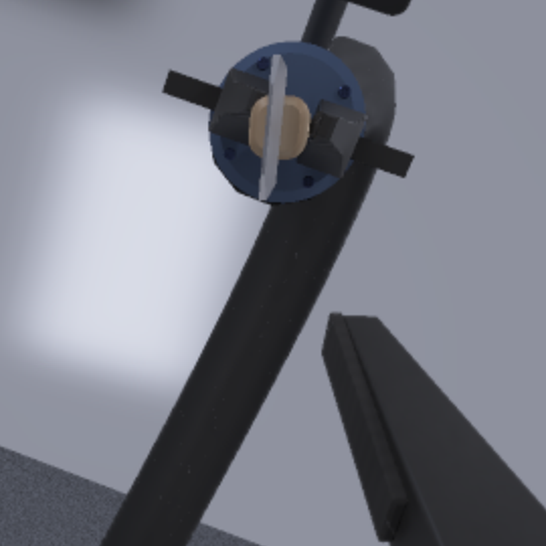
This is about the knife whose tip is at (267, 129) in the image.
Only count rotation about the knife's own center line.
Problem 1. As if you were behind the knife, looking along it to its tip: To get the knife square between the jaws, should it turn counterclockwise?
Yes
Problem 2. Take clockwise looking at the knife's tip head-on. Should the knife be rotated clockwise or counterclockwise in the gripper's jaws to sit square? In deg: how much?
Clockwise, 16 degrees
